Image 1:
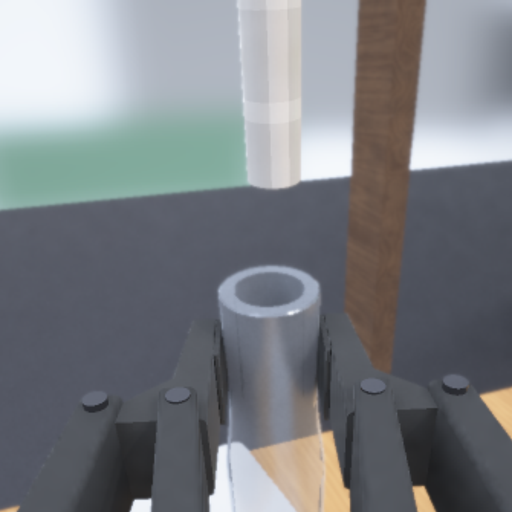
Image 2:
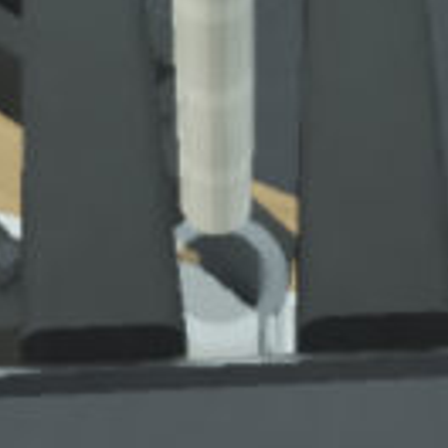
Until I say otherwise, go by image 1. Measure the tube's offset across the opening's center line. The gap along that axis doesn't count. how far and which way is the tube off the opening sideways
2 mm right
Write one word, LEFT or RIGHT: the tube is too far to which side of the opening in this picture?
RIGHT
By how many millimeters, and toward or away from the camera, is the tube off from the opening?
1 mm away from the camera.
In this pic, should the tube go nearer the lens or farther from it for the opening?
Nearer
